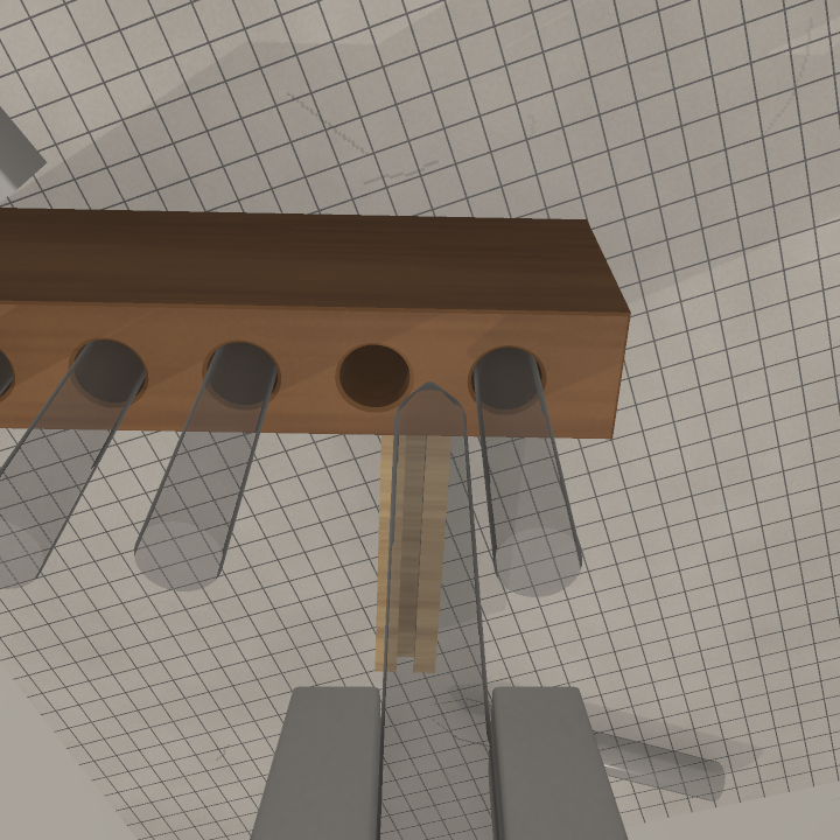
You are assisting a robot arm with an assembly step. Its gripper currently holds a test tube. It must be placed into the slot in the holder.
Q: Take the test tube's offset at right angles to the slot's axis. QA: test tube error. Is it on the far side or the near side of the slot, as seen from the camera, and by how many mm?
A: Near side, 2 mm

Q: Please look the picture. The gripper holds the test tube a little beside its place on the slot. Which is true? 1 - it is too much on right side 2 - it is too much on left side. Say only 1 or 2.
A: 1
